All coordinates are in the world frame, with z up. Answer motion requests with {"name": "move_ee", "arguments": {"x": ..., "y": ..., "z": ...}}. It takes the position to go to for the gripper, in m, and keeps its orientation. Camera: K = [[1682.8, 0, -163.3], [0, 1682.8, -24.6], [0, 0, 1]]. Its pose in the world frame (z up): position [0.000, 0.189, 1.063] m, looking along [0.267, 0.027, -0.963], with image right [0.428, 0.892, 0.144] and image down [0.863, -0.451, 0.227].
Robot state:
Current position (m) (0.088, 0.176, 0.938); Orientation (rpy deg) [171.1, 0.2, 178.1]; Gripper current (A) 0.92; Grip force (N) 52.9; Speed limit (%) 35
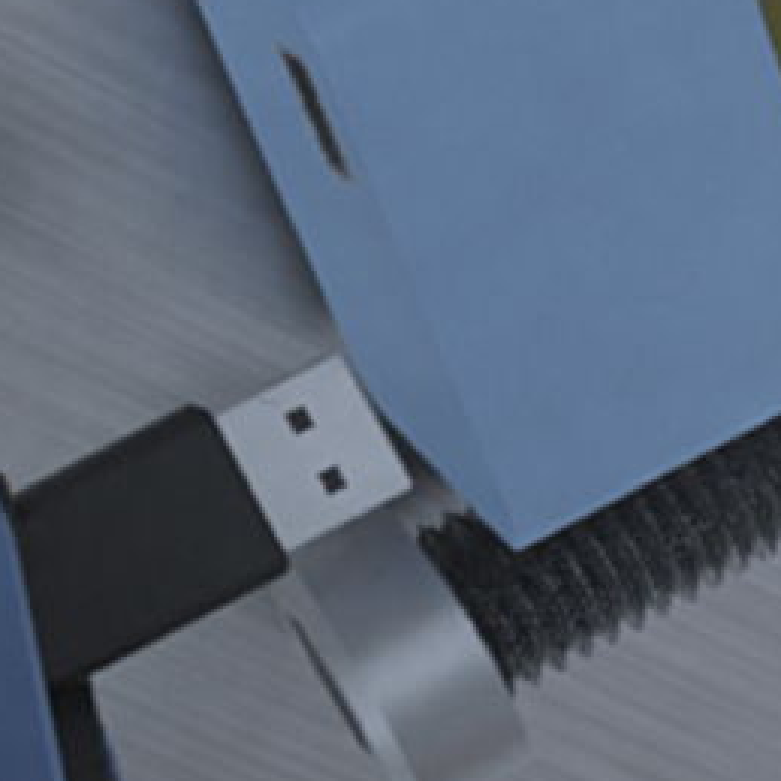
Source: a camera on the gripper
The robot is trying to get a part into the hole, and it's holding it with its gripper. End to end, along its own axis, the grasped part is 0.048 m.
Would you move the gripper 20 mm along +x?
{"name": "move_ee", "arguments": {"x": 0.108, "y": 0.176, "z": 0.938}}

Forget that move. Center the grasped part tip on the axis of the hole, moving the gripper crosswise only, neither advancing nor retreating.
{"name": "move_ee", "arguments": {"x": 0.070, "y": 0.176, "z": 0.921}}
